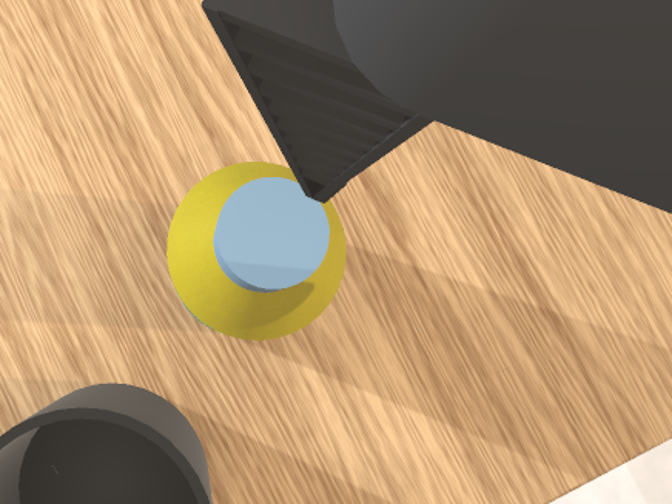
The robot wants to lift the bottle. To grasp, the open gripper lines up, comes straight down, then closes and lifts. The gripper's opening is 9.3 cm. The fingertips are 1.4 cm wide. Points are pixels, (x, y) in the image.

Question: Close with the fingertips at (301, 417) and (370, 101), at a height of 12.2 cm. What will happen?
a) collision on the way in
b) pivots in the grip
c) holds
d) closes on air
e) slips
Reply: e
